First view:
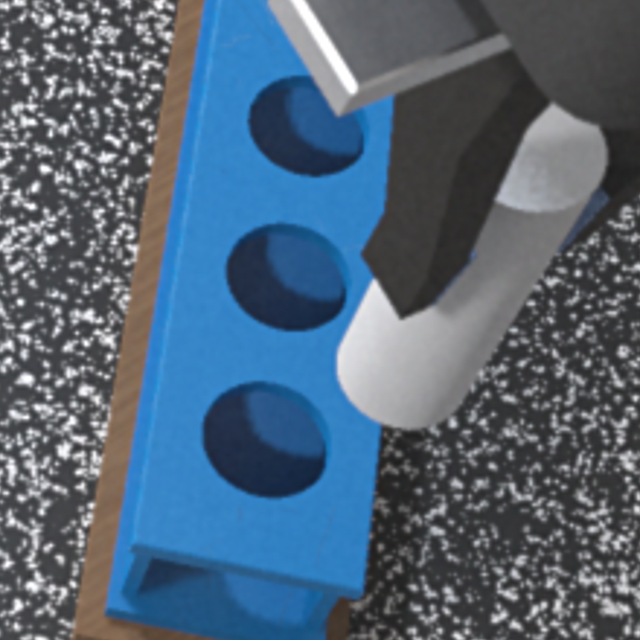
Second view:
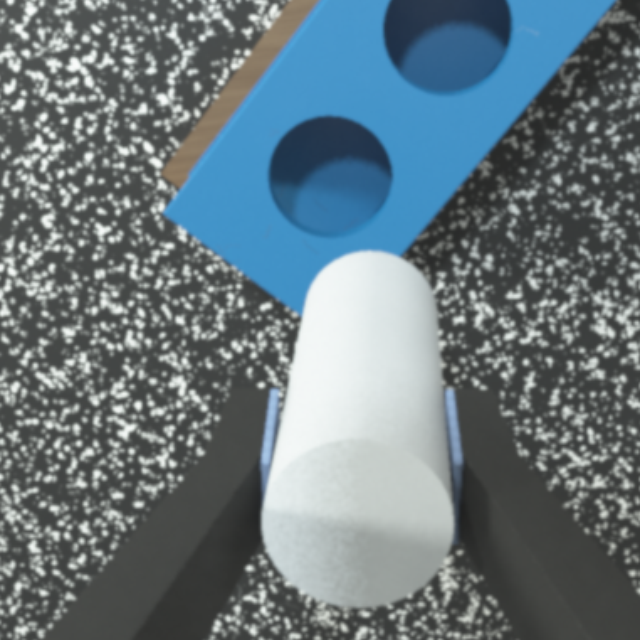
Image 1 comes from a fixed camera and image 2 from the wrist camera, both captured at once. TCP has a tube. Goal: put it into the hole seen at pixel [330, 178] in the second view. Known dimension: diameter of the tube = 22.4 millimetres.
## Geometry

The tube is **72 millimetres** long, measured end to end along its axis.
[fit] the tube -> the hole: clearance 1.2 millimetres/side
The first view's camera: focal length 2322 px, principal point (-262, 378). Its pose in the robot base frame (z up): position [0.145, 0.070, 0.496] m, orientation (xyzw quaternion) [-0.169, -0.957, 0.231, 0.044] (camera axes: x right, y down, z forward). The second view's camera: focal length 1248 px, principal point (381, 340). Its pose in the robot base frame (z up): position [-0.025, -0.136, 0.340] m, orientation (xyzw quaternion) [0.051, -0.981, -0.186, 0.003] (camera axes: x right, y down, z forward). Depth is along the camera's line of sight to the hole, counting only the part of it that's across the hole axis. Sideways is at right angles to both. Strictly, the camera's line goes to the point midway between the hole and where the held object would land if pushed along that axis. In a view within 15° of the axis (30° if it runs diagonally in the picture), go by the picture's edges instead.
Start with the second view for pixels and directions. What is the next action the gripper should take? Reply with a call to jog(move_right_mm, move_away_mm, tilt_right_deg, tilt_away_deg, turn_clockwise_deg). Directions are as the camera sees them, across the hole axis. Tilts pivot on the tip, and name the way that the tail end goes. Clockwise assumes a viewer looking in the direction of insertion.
jog(-10.5, -11.5, 0, 0, 0)
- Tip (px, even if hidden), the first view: (400, 373)
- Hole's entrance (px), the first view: (266, 439)
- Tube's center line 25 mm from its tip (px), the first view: (440, 303)
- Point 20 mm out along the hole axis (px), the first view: (289, 391)
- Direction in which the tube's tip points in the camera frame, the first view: [0.00, 0.46, 0.89]
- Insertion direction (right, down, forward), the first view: [0.00, 0.46, 0.89]
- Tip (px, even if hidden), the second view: (371, 312)
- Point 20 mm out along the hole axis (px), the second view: (324, 204)
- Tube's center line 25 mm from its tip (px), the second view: (367, 369)
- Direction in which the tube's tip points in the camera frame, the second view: [0.01, -0.36, 0.93]
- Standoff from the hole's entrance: 42.1 mm
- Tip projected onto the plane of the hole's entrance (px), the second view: (375, 240)
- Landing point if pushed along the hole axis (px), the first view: (342, 475)
